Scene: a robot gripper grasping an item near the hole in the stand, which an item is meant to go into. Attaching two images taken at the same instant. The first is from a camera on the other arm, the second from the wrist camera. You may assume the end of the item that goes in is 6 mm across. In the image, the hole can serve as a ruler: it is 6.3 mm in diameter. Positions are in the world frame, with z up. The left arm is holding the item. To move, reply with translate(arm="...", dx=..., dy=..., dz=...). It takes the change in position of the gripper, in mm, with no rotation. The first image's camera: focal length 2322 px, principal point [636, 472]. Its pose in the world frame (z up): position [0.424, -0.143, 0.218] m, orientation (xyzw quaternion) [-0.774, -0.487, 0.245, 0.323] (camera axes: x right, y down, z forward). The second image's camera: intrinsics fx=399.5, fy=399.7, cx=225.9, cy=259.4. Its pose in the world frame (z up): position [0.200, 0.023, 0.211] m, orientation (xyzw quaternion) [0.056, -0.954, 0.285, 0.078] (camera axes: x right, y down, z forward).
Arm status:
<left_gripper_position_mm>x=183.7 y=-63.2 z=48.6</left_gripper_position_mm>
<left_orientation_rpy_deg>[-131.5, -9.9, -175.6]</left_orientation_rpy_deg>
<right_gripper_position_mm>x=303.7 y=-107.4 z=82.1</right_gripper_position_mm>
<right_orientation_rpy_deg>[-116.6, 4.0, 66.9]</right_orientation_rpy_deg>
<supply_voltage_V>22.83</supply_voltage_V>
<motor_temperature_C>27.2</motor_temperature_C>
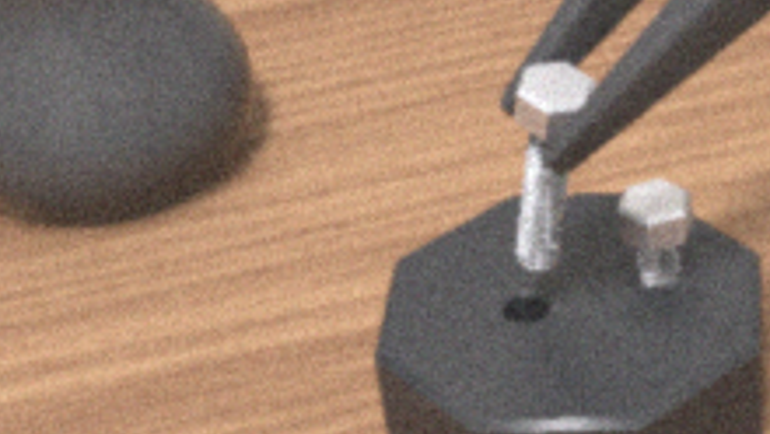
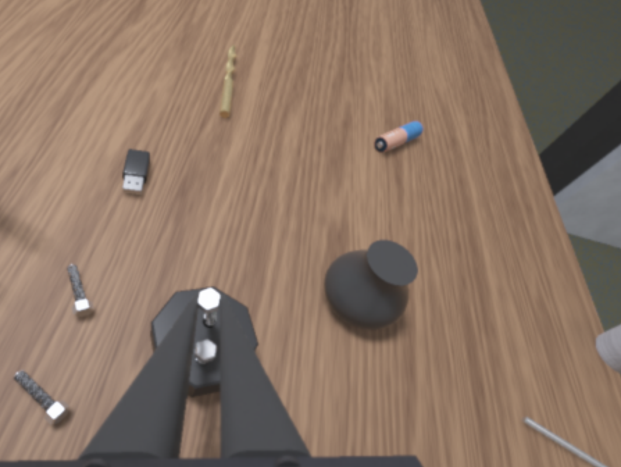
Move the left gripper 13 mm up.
translate(arm="left", dx=0.0, dy=0.0, dz=13.0)

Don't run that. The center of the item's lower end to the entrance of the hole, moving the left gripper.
translate(arm="left", dx=-0.1, dy=-2.5, dz=-8.1)
